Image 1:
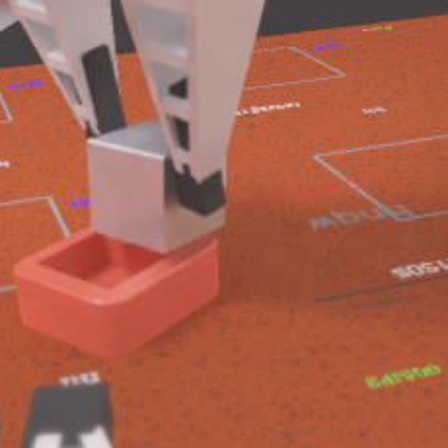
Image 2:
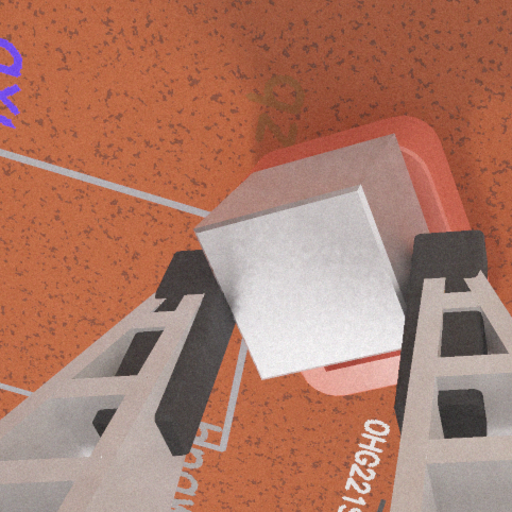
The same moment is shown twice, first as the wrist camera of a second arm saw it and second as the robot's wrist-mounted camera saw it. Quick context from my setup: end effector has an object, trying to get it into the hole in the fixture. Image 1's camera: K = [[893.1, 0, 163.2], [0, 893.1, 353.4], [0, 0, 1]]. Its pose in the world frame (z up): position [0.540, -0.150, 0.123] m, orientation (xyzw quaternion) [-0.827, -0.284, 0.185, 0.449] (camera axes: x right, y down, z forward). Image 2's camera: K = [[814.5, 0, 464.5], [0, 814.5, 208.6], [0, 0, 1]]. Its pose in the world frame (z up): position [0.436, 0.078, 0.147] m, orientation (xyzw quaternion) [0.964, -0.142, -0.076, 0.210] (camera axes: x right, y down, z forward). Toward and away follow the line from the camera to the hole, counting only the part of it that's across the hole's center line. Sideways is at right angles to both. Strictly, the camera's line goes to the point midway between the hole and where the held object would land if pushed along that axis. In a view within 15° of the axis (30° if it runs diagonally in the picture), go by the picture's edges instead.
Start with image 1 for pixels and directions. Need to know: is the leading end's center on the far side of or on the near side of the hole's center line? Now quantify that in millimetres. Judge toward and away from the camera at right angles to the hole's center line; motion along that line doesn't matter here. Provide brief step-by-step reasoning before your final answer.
Image 1: leading end at [158, 229], hole at [106, 257]
Image 2: leading end at [349, 221], hole at [365, 299]
Let g be the gap along the axis, d the offset away from image 1's camera, and s the offset to the right in image 1
s ≈ 15.0 mm
In image 1 it looks 6.5 mm out along the axis: 0.9 g + 0.43 d - 0.01 s = 6.5
In image 2 it looks -7.5 mm across the axis (right is positive): -0.99 d + 0.15 s = -7.5
Solving: g = 2.7 mm, d = 9.8 mm
=> Far side, 9.8 mm
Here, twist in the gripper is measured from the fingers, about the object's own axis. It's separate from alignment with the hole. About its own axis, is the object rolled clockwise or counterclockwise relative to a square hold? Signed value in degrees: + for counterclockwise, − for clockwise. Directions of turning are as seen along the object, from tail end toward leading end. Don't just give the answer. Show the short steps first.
Across its leading end, its midline runs from [124, 219] to [193, 239]
Square in the fingers, that would run from [131, 217] to [187, 242]
So it's rolled about 12° counterclockwise
=> 12
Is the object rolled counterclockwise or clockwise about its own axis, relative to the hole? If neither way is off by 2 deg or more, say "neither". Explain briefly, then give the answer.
Across its leading end, its midline runs from [124, 219] to [193, 239]
Matched to the hole, that would run from [124, 219] to [193, 239]
So it's rolled about 0°
=> neither
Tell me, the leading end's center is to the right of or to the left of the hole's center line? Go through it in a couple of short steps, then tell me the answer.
Leading end at [158, 229], hole at [106, 257]
Gap along the axis ≈ 2.8 mm
Pushed straight in, it lands at [158, 238]
Its miss has a component of 53.5 px right
Scale that way ≈ 3.57 px/mm
Offset = 53.5 / 3.57 = 15.0 mm
=> Right
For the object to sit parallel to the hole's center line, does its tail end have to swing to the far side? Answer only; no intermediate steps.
No
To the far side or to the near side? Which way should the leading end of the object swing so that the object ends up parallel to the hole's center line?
Far side
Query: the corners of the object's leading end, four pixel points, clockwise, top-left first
[94, 232], [152, 207], [221, 226], [164, 254]
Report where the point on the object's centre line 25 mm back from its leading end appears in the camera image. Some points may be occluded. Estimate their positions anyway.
[157, 142]
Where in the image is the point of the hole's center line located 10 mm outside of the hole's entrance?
[103, 223]
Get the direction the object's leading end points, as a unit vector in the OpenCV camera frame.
[0.01, 0.87, 0.48]
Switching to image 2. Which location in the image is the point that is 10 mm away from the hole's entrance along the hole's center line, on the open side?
[354, 328]
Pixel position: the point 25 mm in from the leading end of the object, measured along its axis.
[310, 285]
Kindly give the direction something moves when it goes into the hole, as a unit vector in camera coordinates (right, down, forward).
[0.09, -0.43, 0.90]
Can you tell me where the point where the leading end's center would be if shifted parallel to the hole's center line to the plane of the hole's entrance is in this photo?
[353, 214]
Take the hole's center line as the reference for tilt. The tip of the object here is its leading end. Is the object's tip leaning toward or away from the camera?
It's leaning away from the camera.
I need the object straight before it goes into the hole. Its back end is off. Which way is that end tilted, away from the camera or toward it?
Toward the camera.
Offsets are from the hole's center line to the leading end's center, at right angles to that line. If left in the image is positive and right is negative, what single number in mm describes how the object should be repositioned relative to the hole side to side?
-8.2 mm
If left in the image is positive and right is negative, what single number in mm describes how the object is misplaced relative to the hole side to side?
+8.2 mm
